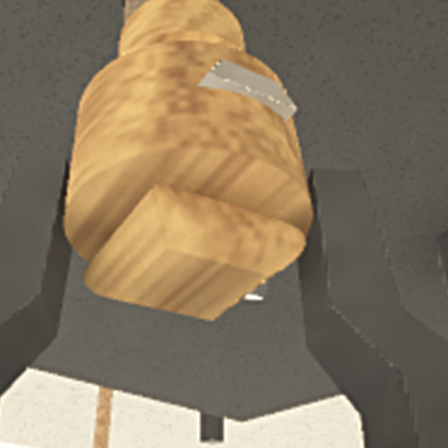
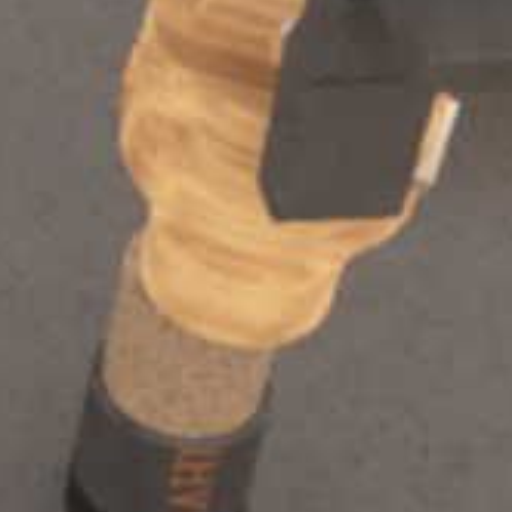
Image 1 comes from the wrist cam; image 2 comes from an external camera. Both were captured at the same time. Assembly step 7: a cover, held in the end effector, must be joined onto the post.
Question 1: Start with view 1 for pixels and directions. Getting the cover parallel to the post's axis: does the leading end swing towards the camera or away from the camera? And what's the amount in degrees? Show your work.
Leading end at (181, 46)
50 mm back along its center line: (187, 215)
If it were straight, that would be at (179, 218)
The difference has a component of 2.8 px towards the camera
At about 2.97 px/mm, that's 2.8 / 2.97 = 0.9 mm
Its rear end leans asin(0.9 / 50) = 1° that way, so its leading end points away from the camera
=> Towards, 1°

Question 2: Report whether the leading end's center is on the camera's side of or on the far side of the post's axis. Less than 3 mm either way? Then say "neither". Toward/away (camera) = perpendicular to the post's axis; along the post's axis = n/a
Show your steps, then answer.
View 1: leading end at (181, 46), post at (171, 54)
View 2: leading end at (235, 276), post at (206, 271)
Let g be the gap along the axis, d the offset away from view 1's camera, and s the offset to the right in view 1
s ≈ 2.5 mm
In view 1 it looks -2.1 mm out along the axis: 0.64 g + 0.77 d - 0.01 s = -2.1
In view 2 it looks 0.3 mm out along the axis: 0.73 g - 0.26 d - 0.64 s = 0.3
Solving: g = 1.3 mm, d = -3.7 mm
=> Camera's side

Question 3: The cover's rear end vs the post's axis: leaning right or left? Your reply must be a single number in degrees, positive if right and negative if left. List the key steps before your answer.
Leading end at (181, 46)
50 mm back along its center line: (187, 215)
If it were straight, that would be at (179, 218)
The difference has a component of 8.3 px right
At about 5.39 px/mm, that's 8.3 / 5.39 = 1.5 mm
Its rear end leans asin(1.5 / 50) = 2° that way, so its leading end points left
=> 2
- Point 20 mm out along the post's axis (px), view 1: (169, 112)
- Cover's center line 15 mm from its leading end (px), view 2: (254, 208)
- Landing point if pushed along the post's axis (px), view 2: (233, 282)
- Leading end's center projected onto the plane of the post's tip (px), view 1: (181, 42)

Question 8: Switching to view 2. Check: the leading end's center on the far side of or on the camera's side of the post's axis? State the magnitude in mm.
Camera's side, 0.8 mm
